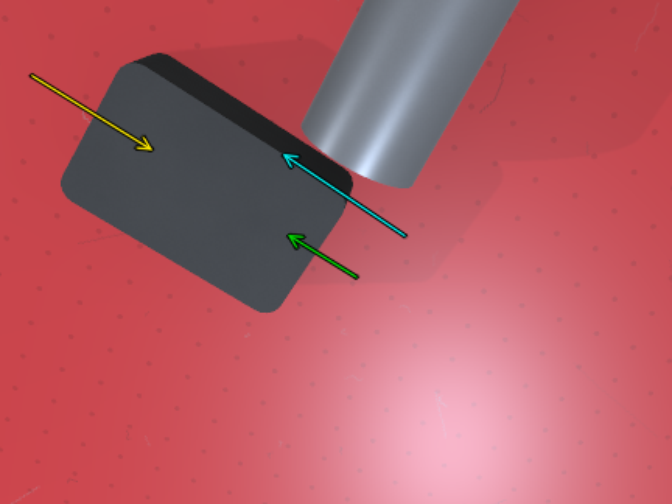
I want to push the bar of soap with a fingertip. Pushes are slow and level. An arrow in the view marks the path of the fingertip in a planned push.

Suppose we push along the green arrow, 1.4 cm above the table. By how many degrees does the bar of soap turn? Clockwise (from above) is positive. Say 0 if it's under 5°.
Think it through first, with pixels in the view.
The push goes from (356, 277) to (289, 235).
In the view, it goes mostly left.
The center of mass is at (213, 184). Projected to the push's height, it's at (210, 187).
The push's line passes through the center of mass.
Pushing left, through the center of mass, slides it with almost no turn.
Answer: 0
